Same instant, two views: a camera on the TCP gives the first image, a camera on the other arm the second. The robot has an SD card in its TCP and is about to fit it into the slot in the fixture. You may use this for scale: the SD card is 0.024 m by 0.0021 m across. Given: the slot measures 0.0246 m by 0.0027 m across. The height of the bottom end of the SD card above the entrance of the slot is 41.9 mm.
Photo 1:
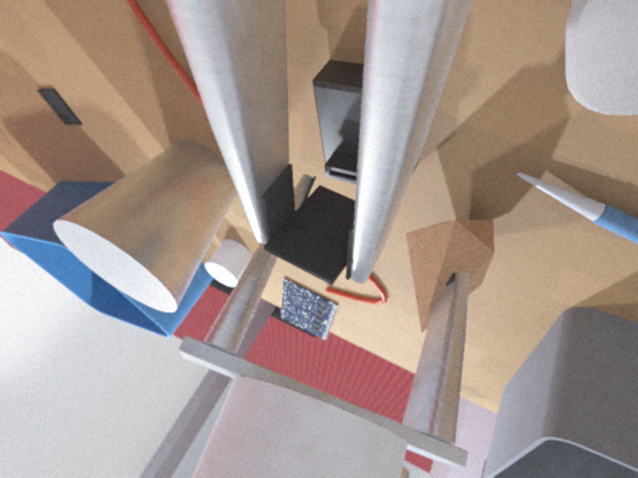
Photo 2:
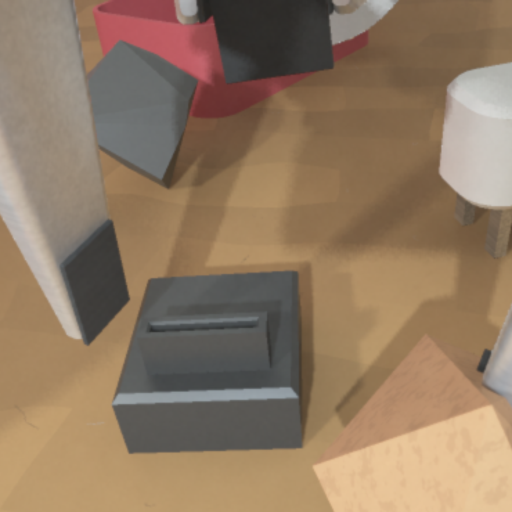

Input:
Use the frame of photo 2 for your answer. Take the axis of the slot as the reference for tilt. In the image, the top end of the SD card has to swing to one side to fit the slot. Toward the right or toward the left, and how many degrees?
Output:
Toward the right, 4°

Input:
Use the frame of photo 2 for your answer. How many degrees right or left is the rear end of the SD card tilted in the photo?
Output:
4° left.

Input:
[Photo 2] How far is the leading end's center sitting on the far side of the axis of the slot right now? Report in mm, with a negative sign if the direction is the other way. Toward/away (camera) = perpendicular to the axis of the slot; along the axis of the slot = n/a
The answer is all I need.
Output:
31

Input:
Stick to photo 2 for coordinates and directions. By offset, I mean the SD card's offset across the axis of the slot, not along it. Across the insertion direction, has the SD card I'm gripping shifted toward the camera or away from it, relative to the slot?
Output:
It has shifted away from the camera.

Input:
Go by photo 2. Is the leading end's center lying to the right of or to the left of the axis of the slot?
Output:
Right

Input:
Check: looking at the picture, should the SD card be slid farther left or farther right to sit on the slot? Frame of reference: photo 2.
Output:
Farther left

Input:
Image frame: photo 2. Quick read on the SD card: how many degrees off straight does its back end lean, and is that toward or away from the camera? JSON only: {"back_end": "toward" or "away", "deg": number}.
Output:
{"back_end": "away", "deg": 5}

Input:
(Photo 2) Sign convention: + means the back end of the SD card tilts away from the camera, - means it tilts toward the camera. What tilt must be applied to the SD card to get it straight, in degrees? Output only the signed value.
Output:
-5

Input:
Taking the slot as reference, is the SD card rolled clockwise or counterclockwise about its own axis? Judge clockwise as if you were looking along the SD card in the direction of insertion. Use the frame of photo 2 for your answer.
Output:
Clockwise
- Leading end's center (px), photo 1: [350, 199]
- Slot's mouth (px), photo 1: [353, 178]
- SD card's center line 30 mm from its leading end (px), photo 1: [300, 260]
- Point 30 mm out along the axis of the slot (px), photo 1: [324, 224]
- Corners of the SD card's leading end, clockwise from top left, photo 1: [319, 184], [383, 211], [382, 216], [319, 188]
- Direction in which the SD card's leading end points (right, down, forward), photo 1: [0.53, -0.65, 0.54]
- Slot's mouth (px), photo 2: [202, 324]
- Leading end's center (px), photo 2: [279, 75]
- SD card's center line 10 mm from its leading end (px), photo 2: [272, 25]
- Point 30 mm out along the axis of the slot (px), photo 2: [179, 205]
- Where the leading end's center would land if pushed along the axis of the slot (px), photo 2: [291, 241]
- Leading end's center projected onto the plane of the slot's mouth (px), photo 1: [394, 125]
